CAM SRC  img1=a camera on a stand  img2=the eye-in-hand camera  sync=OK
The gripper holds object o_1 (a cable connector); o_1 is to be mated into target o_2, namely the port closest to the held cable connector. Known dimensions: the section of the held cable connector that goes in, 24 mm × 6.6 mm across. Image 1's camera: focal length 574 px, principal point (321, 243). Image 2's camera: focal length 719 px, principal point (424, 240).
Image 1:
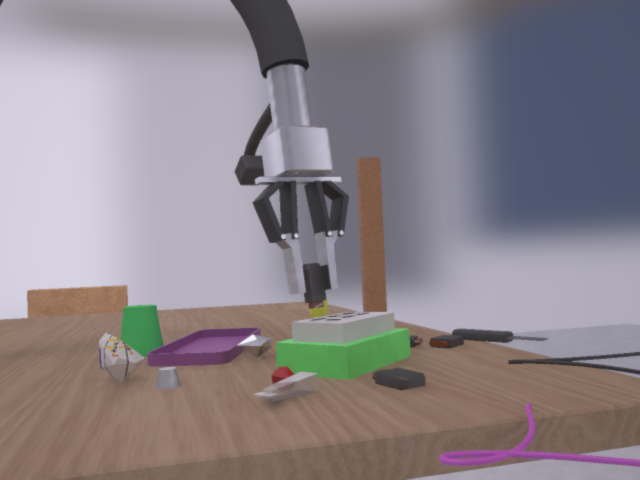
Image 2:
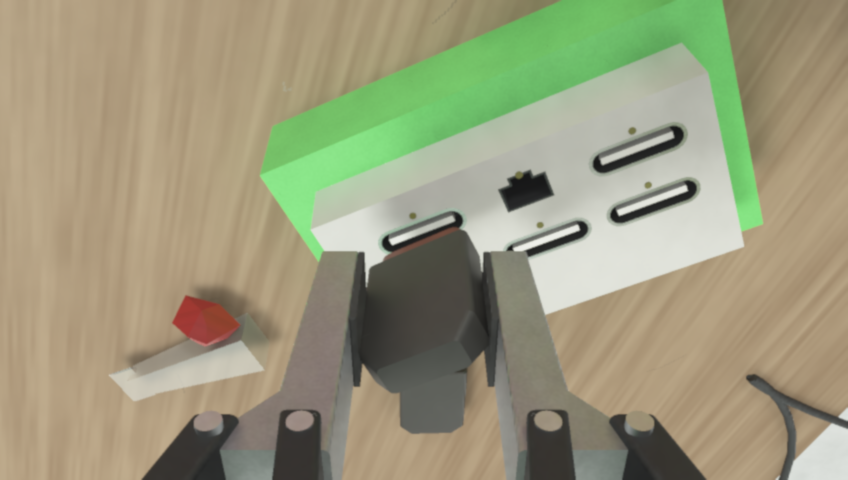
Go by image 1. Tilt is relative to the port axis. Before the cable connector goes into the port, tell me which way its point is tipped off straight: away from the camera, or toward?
Toward

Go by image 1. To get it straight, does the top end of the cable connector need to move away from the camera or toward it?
Toward

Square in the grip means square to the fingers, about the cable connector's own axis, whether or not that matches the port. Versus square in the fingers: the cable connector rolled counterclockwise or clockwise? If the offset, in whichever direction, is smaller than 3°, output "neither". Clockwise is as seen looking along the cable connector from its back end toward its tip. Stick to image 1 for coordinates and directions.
Counterclockwise

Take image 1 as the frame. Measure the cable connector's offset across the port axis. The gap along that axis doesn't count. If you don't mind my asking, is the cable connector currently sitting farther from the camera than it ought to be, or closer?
farther

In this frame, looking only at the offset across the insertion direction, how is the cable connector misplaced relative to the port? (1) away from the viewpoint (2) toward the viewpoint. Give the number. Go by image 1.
1

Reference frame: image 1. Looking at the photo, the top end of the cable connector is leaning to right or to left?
left

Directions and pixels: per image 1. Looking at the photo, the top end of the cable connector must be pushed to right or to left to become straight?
right

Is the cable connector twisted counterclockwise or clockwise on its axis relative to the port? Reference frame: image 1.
Counterclockwise

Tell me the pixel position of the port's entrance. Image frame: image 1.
(318, 319)

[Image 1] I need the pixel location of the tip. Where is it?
(316, 307)

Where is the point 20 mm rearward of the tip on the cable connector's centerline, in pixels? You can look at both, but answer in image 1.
(314, 288)

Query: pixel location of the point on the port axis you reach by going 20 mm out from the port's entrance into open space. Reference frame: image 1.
(317, 299)

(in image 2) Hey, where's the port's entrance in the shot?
(422, 232)

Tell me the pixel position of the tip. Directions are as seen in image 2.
(424, 250)

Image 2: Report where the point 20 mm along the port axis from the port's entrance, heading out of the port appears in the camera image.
(425, 278)

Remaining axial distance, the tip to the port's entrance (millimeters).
11.8 mm

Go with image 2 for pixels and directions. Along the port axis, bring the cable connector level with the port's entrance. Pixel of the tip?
(422, 224)

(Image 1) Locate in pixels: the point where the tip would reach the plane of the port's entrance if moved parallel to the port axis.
(317, 319)

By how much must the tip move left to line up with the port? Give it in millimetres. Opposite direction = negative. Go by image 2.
0.2

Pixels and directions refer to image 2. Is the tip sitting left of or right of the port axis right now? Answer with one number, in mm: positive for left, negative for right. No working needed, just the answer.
-0.2

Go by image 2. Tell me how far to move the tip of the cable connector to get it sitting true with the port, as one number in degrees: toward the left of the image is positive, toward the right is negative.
2°
